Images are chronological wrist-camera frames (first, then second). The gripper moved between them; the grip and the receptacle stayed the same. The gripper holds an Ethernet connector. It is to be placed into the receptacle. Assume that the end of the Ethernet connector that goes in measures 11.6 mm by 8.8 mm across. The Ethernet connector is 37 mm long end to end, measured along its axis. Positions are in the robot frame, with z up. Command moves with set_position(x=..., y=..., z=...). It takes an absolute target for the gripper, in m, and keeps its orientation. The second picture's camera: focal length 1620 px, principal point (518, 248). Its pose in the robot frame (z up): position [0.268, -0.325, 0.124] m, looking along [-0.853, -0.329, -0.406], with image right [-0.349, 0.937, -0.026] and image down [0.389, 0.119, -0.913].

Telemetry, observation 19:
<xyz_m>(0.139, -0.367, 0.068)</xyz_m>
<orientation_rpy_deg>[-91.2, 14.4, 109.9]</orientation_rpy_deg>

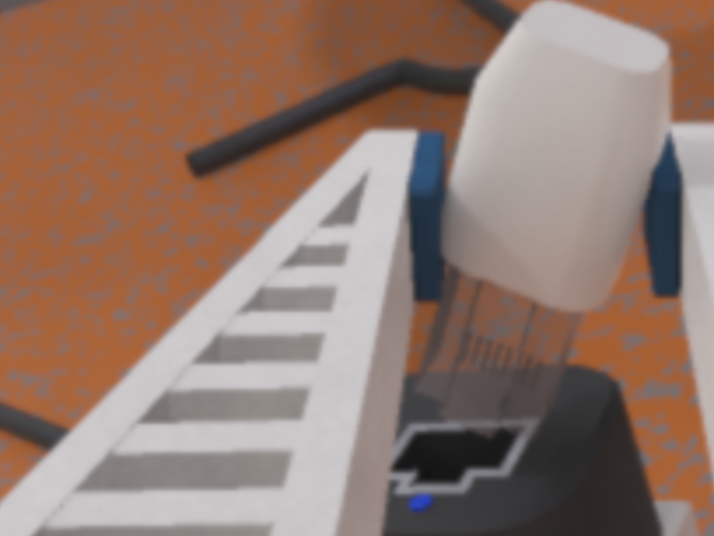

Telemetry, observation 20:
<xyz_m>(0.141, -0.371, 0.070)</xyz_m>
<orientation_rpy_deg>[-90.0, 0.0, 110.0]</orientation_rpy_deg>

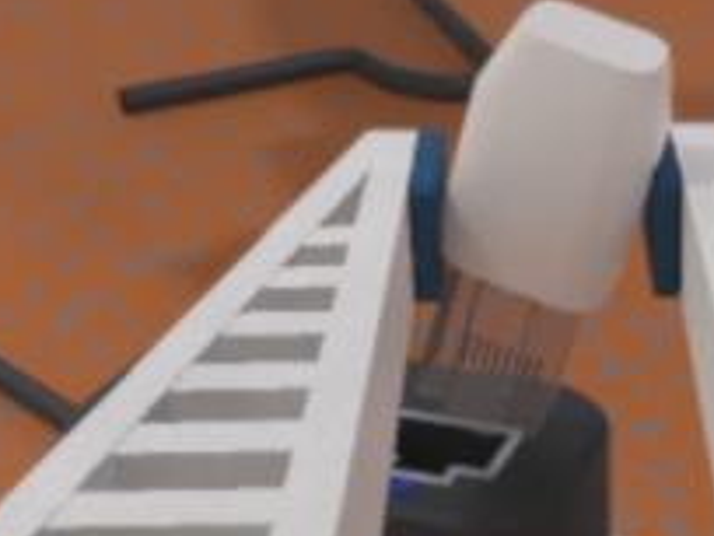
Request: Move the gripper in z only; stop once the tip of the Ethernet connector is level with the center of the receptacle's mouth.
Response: set_position(x=0.141, y=-0.371, z=0.064)

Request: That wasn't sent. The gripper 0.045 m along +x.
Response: set_position(x=0.186, y=-0.371, z=0.070)
